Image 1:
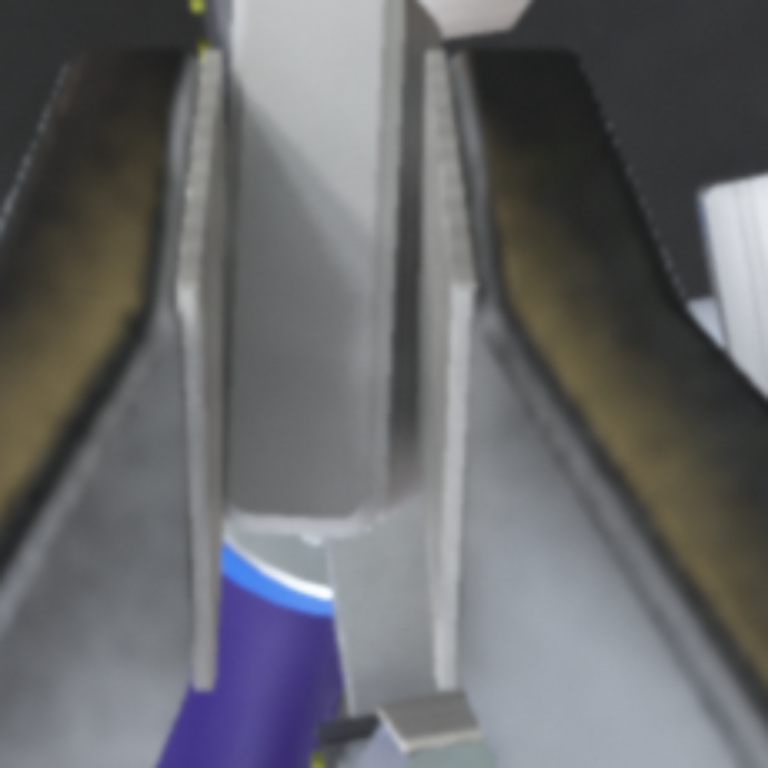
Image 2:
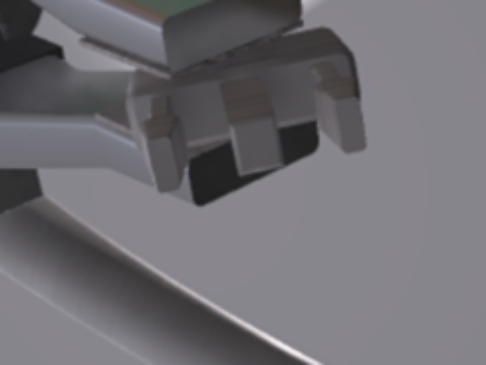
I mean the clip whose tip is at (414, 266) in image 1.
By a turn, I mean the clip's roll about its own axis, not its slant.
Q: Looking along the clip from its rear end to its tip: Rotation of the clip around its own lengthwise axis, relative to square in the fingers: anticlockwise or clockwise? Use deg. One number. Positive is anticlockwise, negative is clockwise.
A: -2
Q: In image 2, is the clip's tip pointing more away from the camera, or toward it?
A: toward
